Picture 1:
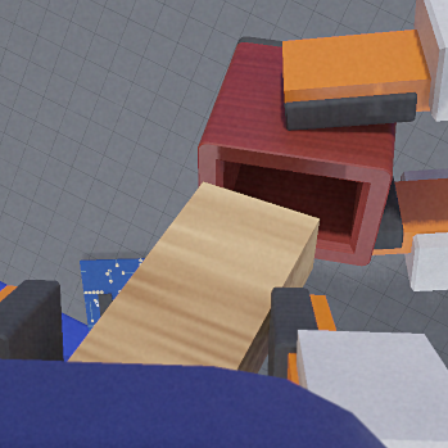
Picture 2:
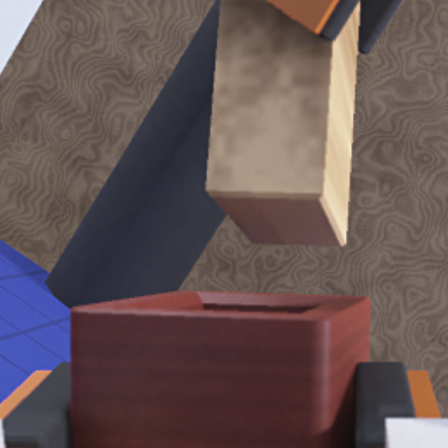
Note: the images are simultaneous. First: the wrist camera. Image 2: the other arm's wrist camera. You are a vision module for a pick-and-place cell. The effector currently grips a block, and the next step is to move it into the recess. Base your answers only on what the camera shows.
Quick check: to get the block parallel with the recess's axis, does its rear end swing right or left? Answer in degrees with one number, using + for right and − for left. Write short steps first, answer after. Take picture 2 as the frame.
Tip at (282, 223)
20 mm back along its center line: (290, 96)
If it were straight, that would be at (284, 87)
The difference has a component of 7.3 px right
At about 6.63 px/mm, that's 7.3 / 6.63 = 1.1 mm
Its rear end leans asin(1.1 / 20) = 3° that way, so its tip points left
Answer: -3
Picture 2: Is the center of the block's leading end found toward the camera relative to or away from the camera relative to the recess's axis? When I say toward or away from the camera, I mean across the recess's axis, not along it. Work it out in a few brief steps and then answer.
Picture 2: tip at (282, 223), recess at (241, 301)
Picture 1: tip at (259, 223), recess at (287, 208)
Let g be the gap along the axis, d the offset away from picture 2's camera, and s the offset to the right in picture 2
s ≈ 5.9 mm
In picture 2 it looks 11.8 mm out along the axis: 1.0 g + 0.07 d = 11.8
In picture 1 it looks -5.7 mm across the axis (right is positive): -0.95 d - 0.3 s = -5.7
Solving: g = 11.5 mm, d = 4.1 mm
Answer: Away
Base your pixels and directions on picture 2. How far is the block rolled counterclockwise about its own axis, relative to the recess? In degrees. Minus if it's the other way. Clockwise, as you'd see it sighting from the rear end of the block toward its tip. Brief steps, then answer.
Across its tip, its midline runs from (233, 222) to (331, 225)
Matched to the recess, that would run from (233, 222) to (331, 224)
So it's rolled about 1° counterclockwise
Answer: 1
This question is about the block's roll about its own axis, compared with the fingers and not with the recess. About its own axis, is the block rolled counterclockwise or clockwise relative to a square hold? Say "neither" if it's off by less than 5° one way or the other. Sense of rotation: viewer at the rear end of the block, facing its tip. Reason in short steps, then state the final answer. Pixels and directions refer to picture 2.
Across its tip, its midline runs from (233, 222) to (331, 225)
Square in the fingers, that would run from (233, 222) to (331, 225)
So it's rolled about 0°
Answer: neither
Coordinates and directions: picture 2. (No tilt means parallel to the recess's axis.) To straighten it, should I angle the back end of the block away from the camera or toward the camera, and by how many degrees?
Toward the camera, 13 degrees
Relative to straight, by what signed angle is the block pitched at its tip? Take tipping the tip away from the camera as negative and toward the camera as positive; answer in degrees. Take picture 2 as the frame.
+13°
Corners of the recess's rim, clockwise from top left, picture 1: (222, 165), (362, 187), (348, 248), (221, 228)
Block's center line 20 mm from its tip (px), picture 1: (222, 282)
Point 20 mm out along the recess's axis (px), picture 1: (274, 267)
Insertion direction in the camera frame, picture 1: [0.20, -0.73, 0.65]
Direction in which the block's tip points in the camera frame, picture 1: [0.42, -0.67, 0.61]
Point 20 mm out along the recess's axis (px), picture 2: (242, 163)
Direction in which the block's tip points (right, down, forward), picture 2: [-0.06, 0.99, -0.12]
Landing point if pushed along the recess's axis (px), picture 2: (281, 300)
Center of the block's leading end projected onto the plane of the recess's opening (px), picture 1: (268, 191)
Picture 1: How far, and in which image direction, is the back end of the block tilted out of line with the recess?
13° to the left
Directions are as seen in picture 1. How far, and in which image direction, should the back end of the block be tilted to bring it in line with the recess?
13° to the right
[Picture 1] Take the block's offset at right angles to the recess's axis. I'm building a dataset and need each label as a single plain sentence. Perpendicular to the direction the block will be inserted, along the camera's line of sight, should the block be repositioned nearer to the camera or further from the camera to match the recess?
It should be repositioned further from the camera.
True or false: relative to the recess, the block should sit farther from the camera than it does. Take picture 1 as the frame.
True
